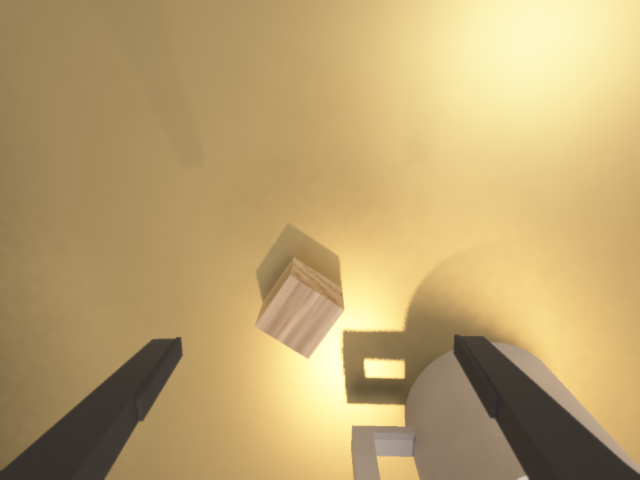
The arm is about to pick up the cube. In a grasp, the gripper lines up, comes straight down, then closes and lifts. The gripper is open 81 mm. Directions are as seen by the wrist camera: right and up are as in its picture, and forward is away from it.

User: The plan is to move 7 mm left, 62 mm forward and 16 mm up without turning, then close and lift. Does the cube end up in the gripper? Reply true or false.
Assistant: false

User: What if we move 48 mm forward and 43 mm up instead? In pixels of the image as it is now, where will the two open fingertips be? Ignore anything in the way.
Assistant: (217, 212) and (419, 209)

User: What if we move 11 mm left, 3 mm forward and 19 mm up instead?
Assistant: (148, 281) and (413, 279)
